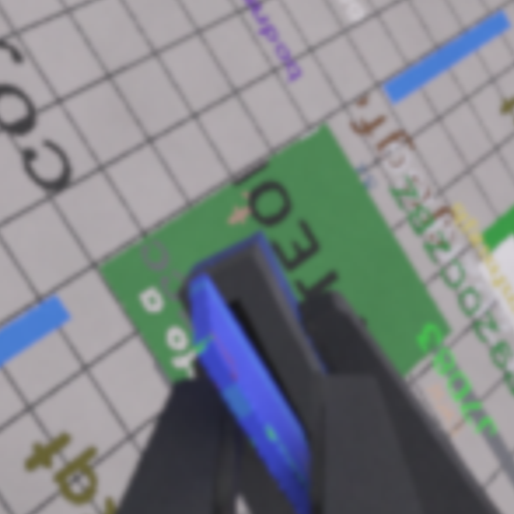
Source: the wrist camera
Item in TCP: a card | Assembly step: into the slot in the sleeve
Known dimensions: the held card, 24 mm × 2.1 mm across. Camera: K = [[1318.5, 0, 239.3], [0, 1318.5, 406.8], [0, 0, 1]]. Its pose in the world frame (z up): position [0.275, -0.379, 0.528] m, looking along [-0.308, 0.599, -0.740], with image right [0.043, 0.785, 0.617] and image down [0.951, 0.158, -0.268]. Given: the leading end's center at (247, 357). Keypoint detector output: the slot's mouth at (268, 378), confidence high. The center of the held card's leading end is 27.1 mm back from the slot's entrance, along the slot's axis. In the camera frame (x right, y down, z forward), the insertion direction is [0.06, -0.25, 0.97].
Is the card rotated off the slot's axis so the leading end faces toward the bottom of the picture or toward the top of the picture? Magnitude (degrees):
up, 3.7°

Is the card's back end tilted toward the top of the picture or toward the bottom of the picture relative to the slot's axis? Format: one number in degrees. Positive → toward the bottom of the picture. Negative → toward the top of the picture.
3.7

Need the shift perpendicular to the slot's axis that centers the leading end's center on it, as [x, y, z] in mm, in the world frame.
[7.7, 4.0, -2.9]

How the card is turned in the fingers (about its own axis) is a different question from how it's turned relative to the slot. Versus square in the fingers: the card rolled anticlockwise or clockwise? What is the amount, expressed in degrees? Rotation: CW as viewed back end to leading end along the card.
anticlockwise, 29.0°

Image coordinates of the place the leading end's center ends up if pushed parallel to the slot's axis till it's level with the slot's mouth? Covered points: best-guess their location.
(257, 317)

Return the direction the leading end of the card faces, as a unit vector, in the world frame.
[-0.59, 0.48, -0.65]

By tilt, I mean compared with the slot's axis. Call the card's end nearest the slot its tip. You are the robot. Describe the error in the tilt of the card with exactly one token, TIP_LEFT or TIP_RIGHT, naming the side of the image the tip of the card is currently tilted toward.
TIP_LEFT

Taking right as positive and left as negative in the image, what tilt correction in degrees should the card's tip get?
6.3°

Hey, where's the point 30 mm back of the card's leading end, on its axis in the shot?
(263, 437)

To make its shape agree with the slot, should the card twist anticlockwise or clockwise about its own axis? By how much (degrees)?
clockwise, 3.4°

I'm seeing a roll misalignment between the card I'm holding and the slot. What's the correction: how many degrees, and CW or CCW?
3.4° CW

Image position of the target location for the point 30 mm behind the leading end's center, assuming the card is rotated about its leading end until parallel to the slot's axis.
(231, 419)

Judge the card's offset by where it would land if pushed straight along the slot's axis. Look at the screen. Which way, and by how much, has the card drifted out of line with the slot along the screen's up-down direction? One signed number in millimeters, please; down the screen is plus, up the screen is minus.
-9.0 mm

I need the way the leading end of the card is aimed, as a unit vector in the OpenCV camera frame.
[-0.05, -0.31, 0.95]
